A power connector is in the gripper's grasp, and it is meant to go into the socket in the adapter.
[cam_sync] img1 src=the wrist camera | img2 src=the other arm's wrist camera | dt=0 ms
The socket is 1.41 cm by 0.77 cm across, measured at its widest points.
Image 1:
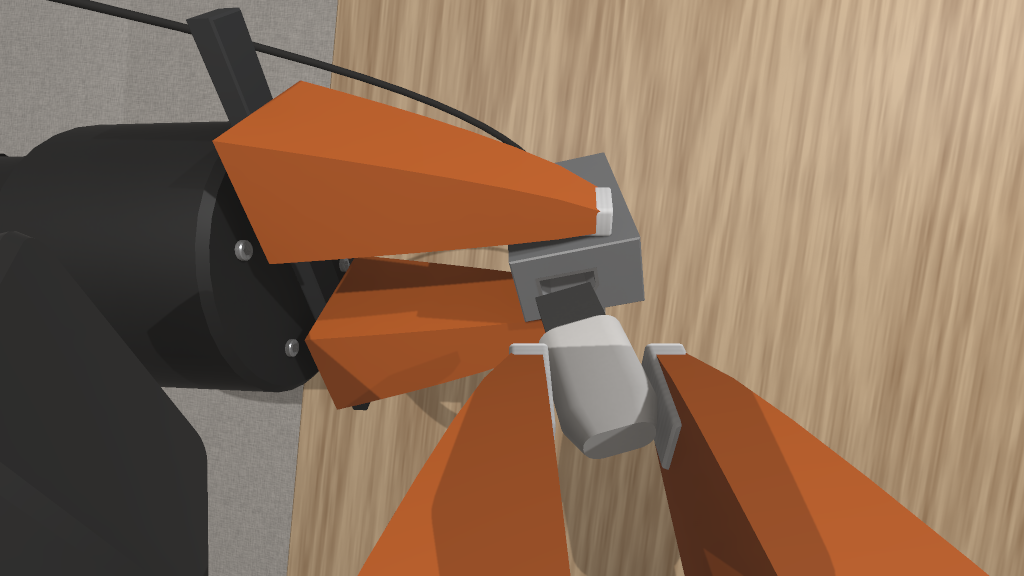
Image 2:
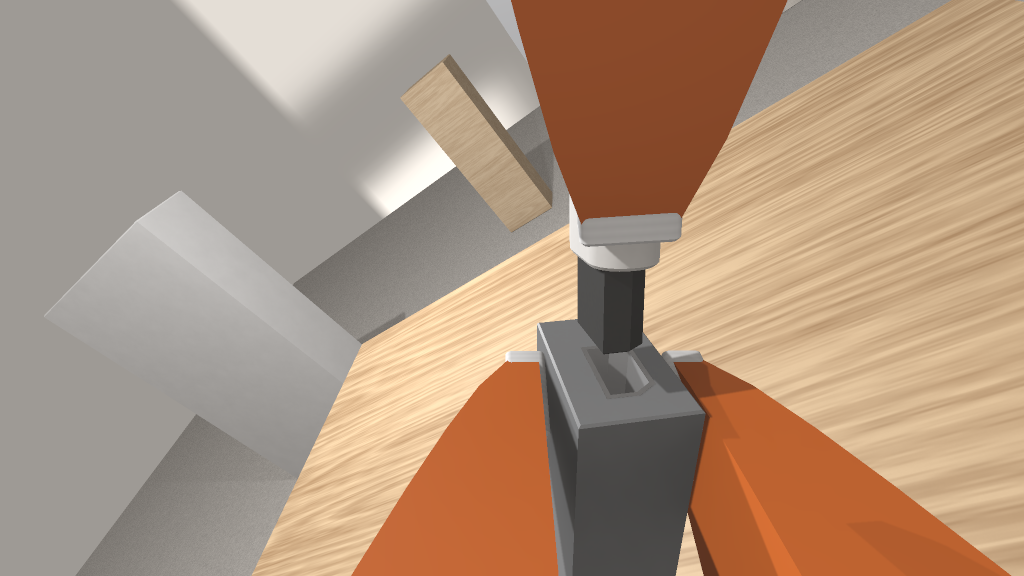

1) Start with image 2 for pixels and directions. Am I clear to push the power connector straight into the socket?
No. Tilt the power connector's back end 3 degrees right and 7 degrees to the near side, pivoting on its leading end. Move the power connector 1.8 mm right and 2.3 mm to the far side. Then slide it straight in.
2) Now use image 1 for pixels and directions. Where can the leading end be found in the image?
(564, 300)
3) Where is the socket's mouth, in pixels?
(568, 287)
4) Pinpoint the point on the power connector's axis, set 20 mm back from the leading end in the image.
(586, 356)
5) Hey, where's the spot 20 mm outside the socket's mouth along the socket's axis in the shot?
(578, 340)
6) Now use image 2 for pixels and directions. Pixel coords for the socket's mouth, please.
(618, 368)
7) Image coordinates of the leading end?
(609, 335)
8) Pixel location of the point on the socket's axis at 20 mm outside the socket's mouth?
(626, 266)
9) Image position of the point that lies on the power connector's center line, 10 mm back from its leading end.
(611, 279)
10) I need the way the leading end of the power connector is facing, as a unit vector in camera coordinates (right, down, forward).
[0.04, 0.95, 0.31]
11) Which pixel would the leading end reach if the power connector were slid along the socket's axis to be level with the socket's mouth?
(607, 374)
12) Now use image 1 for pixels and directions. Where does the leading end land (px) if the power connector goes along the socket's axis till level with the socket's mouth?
(561, 280)
